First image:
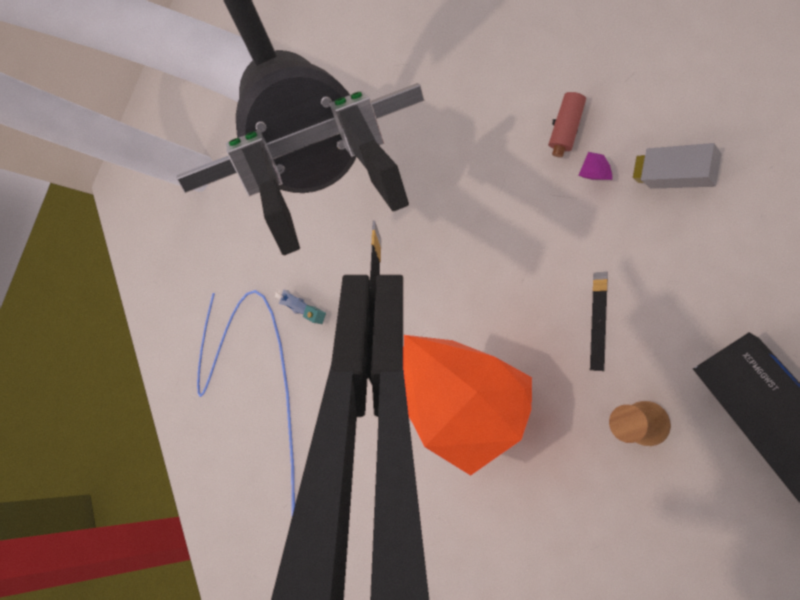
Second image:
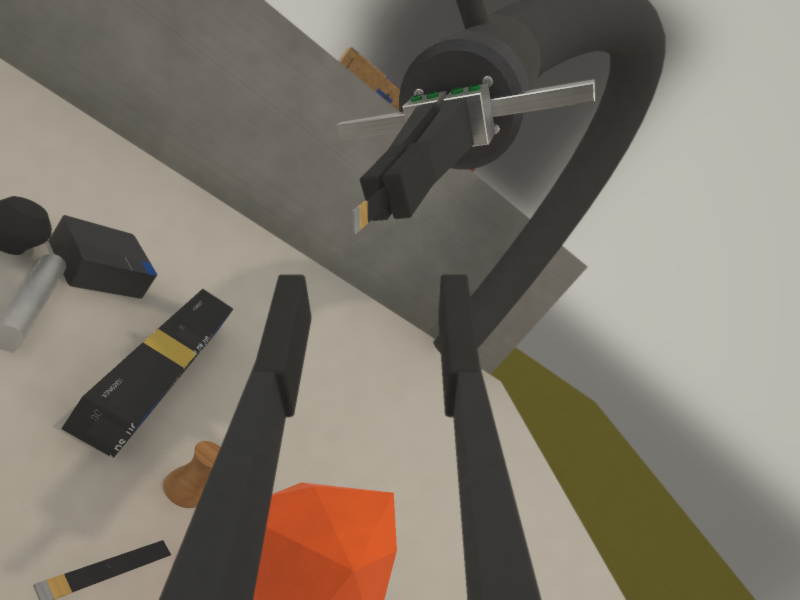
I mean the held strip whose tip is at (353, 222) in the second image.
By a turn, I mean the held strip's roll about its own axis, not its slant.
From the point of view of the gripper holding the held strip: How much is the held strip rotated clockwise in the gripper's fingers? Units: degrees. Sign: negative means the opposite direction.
-13
